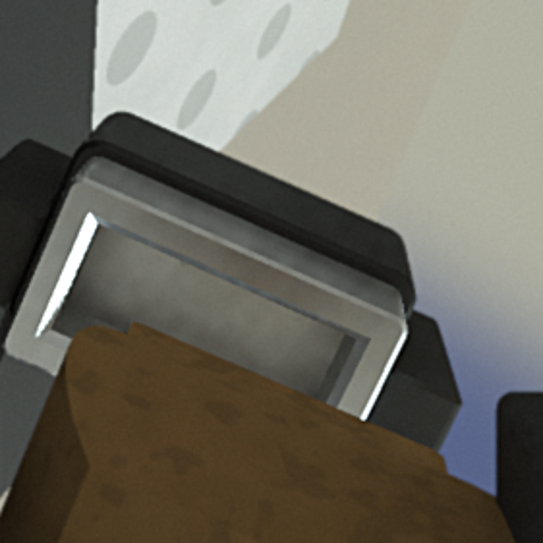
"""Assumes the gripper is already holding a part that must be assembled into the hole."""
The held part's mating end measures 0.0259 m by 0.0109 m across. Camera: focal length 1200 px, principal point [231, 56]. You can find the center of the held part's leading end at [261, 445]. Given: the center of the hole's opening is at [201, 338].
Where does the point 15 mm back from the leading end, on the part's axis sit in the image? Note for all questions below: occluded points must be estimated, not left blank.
[249, 535]

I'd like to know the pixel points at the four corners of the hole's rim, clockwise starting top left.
[94, 226], [357, 343], [306, 448], [48, 333]

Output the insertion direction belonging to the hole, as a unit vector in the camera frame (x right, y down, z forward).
[0.07, -0.15, 0.99]

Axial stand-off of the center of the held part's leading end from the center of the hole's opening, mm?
17.1 mm

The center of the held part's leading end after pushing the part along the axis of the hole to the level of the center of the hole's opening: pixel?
[270, 358]

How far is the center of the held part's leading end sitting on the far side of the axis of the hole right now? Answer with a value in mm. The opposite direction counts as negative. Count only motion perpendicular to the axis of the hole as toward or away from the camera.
0.7

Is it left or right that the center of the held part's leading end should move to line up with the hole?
Left

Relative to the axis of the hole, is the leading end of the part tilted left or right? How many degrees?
Right, 1 degree

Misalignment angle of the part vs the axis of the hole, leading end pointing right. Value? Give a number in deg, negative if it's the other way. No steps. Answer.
1

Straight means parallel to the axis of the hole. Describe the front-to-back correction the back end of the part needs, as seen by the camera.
Leaning away from the camera

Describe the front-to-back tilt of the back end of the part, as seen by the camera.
Leaning toward the camera
